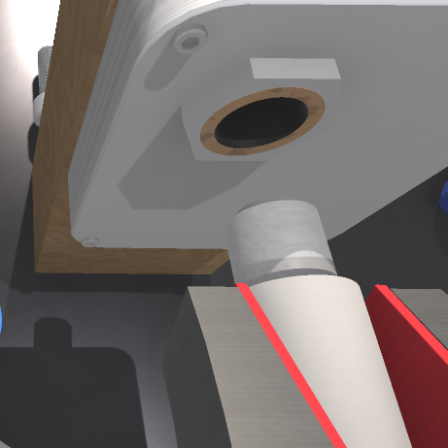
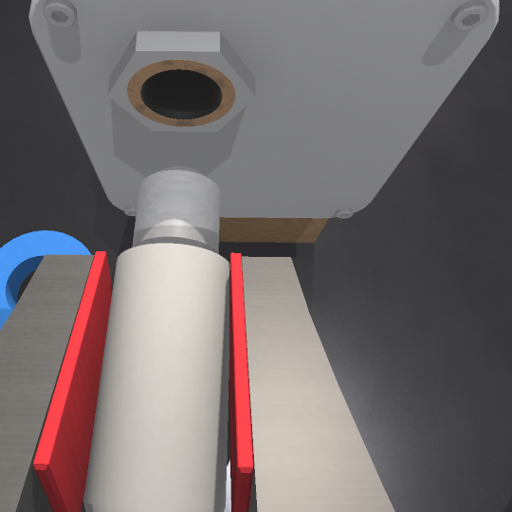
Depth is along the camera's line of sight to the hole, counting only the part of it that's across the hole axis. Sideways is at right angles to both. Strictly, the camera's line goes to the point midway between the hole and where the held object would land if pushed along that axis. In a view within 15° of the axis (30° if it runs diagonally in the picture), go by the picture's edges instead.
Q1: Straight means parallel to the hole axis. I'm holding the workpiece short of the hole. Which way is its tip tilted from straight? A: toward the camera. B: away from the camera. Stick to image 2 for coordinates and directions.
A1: B
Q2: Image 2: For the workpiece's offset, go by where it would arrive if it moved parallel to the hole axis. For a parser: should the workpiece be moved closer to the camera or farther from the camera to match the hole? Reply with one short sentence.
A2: It should be moved closer to the camera.
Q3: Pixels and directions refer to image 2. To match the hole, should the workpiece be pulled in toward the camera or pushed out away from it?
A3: Pulled in
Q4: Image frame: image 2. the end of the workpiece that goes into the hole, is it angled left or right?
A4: right
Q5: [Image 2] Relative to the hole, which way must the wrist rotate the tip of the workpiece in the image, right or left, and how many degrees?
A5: Left, 2 degrees
